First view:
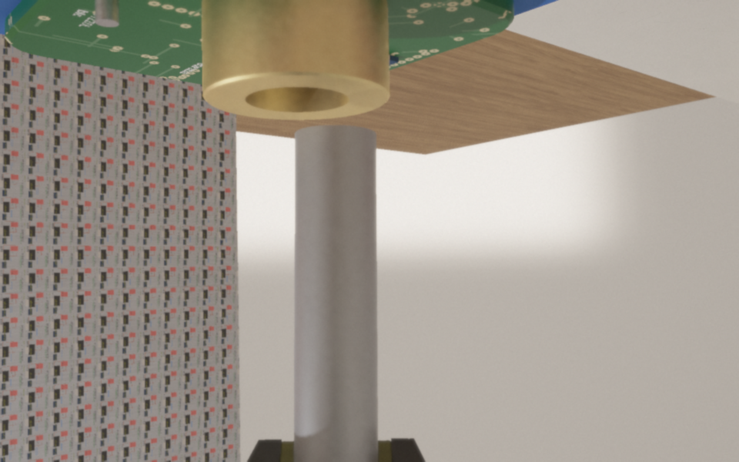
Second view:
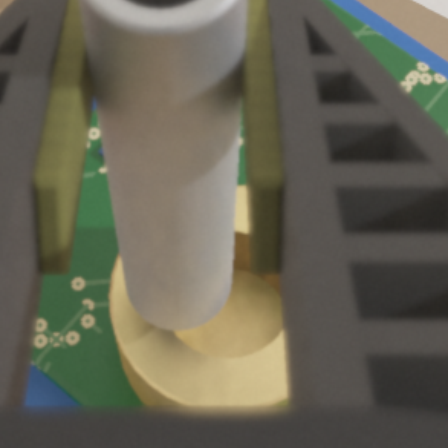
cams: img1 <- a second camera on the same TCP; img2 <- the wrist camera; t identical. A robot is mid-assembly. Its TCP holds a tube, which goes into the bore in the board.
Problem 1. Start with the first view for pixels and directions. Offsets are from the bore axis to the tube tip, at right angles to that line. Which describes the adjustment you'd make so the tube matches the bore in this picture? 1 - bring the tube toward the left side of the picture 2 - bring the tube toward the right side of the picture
1

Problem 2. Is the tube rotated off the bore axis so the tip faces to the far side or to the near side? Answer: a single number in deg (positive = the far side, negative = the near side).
1

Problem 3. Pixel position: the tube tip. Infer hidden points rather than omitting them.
(335, 134)

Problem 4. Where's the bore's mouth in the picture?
(297, 100)

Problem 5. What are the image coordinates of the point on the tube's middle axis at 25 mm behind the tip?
(335, 285)

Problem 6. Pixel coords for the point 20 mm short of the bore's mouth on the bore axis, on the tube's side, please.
(299, 220)

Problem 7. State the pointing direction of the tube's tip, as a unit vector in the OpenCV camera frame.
[0.00, -1.00, 0.08]

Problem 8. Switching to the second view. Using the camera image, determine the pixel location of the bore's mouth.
(227, 292)

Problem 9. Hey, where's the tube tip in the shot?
(178, 278)

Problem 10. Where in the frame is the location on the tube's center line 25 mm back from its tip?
(174, 204)

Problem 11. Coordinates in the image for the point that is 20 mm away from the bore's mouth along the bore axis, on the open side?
(227, 235)

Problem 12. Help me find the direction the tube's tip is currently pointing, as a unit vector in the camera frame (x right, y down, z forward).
[0.00, 0.47, 0.88]

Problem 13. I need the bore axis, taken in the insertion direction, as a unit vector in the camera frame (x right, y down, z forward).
[0.02, 0.50, 0.87]

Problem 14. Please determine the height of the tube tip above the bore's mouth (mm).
5.8

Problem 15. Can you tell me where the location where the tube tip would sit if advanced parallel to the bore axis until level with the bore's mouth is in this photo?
(179, 293)

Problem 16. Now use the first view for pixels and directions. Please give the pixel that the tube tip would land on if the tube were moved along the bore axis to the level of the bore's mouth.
(335, 99)

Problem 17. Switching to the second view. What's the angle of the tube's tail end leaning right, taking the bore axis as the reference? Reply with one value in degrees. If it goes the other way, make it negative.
1

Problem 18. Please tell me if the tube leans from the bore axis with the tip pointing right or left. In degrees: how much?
1° left
